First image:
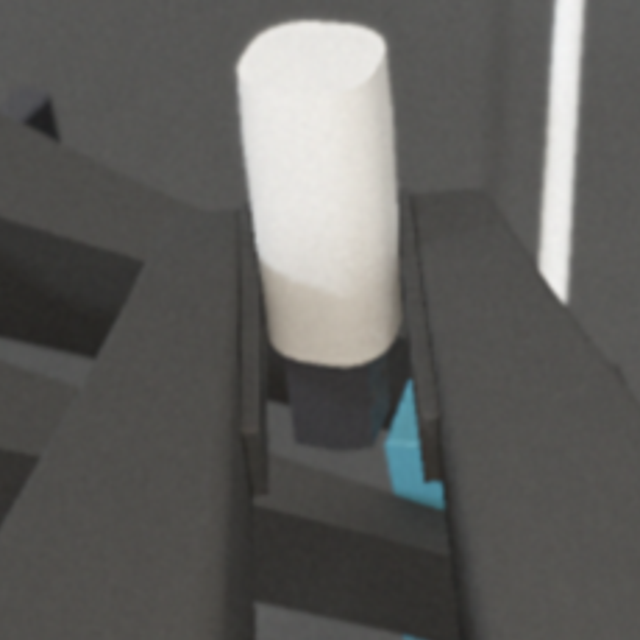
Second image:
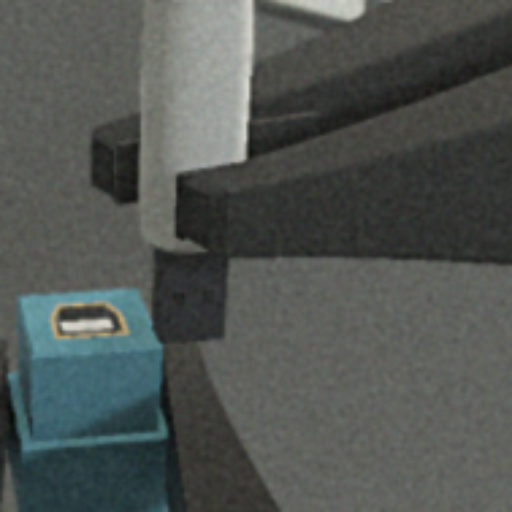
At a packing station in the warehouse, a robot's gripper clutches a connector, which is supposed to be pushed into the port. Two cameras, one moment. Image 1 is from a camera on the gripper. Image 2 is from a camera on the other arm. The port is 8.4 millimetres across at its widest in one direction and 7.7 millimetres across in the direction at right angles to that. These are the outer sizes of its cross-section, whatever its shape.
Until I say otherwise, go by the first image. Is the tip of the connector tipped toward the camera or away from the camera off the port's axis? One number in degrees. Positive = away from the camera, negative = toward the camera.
2
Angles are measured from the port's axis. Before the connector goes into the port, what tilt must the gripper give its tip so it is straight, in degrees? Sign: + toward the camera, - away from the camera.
+2°
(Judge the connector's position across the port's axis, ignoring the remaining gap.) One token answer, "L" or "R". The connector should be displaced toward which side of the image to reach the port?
R
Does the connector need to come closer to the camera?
No.
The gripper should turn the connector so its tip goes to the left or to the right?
So the tip goes to the right.
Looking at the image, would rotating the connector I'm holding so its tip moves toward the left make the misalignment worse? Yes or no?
Yes
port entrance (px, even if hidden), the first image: x=484, y=390
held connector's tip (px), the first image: x=344, y=423
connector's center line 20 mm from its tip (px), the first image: x=329, y=255
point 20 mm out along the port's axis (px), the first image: x=462, y=225
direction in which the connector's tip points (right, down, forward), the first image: [0.11, 0.76, 0.64]
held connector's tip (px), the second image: x=184, y=330
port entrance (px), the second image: x=86, y=319
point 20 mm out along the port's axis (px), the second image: x=89, y=174
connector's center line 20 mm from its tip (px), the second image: x=191, y=169
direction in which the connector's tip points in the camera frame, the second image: [0.00, 0.88, 0.47]
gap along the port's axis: 4 mm
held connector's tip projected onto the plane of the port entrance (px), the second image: x=182, y=356
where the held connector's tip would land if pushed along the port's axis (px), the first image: x=350, y=452
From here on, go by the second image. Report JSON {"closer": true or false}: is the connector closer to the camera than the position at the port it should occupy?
{"closer": true}
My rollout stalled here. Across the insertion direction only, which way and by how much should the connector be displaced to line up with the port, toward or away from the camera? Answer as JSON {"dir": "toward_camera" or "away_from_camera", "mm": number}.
{"dir": "away_from_camera", "mm": 8}
